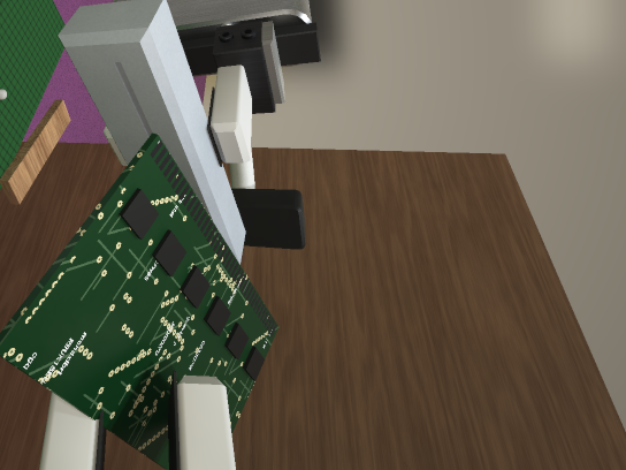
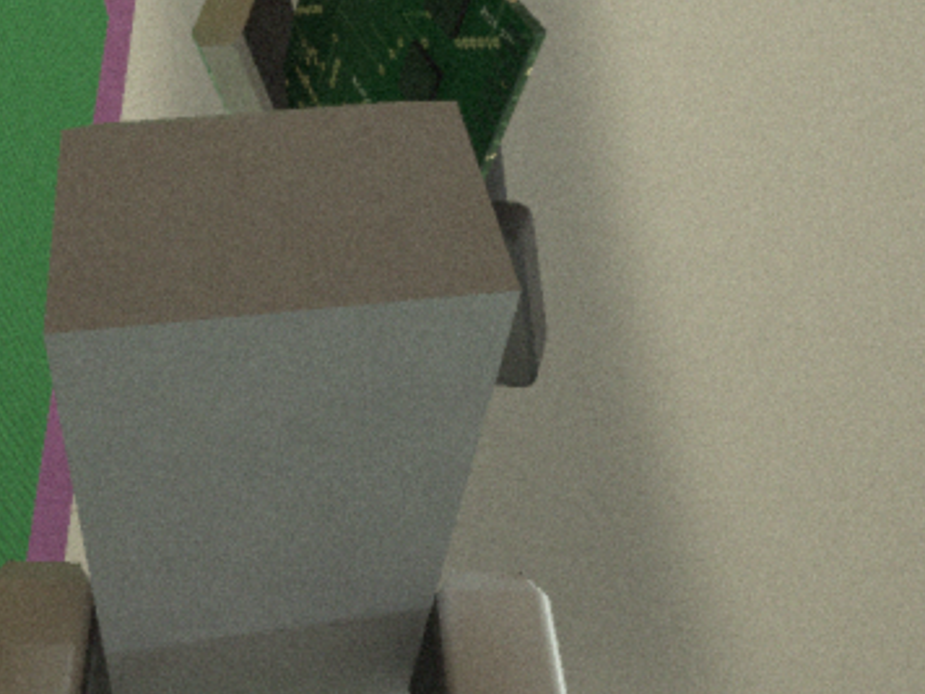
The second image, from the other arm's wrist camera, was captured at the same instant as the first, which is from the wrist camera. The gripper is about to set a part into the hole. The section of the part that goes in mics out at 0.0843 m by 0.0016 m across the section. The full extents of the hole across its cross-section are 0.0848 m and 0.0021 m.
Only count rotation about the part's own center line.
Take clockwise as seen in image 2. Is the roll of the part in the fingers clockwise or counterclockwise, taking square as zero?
clockwise

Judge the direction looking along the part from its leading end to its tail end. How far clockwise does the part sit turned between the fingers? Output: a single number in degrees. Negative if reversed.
33
